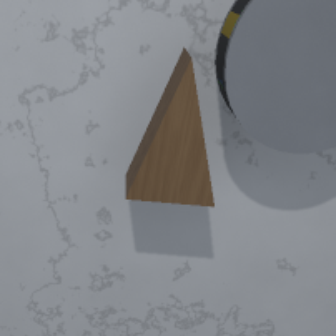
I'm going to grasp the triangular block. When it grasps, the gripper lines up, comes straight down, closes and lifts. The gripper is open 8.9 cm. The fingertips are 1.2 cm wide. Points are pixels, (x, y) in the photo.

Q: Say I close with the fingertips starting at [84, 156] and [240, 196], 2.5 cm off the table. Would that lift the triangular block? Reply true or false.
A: true
